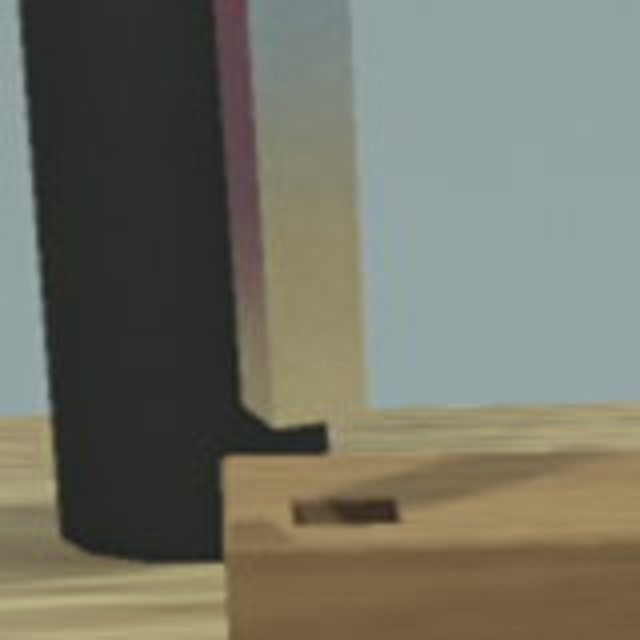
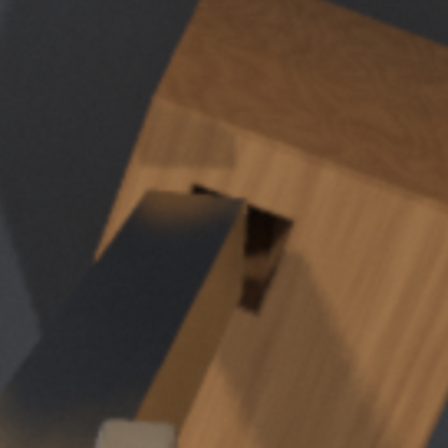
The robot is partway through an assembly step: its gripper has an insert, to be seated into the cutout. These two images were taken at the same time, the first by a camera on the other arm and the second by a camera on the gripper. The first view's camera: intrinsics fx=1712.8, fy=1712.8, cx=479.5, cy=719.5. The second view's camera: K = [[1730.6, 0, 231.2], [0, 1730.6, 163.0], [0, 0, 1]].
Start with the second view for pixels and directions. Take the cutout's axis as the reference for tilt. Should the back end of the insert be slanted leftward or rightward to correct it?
It should be slanted rightward.

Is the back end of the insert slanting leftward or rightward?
It slants leftward.

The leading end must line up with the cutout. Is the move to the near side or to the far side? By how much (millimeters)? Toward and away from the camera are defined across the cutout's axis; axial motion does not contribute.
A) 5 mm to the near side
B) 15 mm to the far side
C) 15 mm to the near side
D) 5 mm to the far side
D

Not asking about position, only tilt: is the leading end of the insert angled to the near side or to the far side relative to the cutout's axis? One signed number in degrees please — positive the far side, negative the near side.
2

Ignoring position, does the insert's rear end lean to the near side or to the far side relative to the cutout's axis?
Near side

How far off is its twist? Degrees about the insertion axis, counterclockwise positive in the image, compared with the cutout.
+17

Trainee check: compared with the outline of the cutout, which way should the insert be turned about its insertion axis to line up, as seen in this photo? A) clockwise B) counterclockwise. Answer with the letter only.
A

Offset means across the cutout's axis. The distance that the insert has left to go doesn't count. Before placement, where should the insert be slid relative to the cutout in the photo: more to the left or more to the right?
It should be slid more to the right.

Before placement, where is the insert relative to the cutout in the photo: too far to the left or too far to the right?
It's too far to the left.
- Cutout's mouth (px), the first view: [345, 511]
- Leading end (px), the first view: [304, 410]
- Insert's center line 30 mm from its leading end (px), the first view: [286, 92]
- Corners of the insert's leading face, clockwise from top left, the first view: [243, 404], [331, 392], [366, 415], [274, 428]
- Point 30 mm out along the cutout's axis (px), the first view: [341, 213]
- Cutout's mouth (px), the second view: [226, 249]
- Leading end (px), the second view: [194, 241]
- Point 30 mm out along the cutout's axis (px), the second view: [192, 376]
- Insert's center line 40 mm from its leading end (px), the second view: [102, 405]
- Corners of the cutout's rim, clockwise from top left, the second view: [193, 184], [294, 222], [257, 313], [158, 277]
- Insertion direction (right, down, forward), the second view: [0.09, -0.32, 0.94]
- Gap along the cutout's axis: 11 mm
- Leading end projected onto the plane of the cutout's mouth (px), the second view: [207, 201]
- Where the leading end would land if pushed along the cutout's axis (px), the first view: [306, 520]

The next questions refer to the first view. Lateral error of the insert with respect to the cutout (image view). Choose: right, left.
Left

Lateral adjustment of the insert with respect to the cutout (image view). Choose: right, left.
Right

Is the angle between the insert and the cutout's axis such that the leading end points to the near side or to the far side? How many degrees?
Far side, 4°

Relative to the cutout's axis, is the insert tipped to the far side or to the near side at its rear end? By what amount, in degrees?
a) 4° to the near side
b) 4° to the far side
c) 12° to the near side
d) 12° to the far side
a
